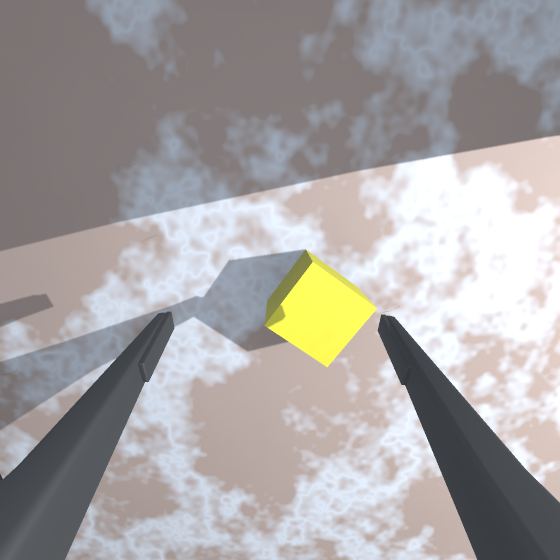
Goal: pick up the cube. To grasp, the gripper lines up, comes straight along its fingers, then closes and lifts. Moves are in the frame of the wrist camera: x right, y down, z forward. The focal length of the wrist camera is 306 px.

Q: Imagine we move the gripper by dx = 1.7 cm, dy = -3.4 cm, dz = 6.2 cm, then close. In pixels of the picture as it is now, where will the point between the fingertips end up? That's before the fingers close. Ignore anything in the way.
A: [306, 252]

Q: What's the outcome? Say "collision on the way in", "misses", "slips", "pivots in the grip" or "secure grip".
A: slips
